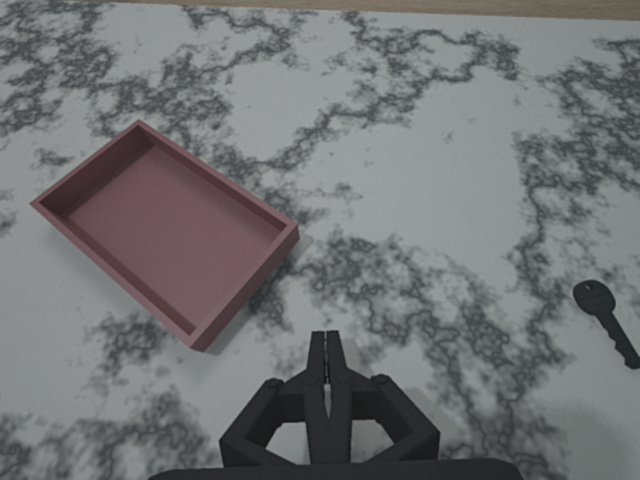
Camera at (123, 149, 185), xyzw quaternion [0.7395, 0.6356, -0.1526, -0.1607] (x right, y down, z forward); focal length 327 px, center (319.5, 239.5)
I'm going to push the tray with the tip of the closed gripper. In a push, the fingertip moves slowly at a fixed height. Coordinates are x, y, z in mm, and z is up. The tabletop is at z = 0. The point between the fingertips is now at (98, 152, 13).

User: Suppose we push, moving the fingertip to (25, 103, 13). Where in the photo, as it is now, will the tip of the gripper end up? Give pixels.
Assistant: (225, 229)

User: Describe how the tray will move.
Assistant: It slides, and turns counterclockwise by about 10° (seen from above).

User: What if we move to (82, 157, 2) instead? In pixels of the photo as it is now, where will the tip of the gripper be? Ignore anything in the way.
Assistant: (330, 315)
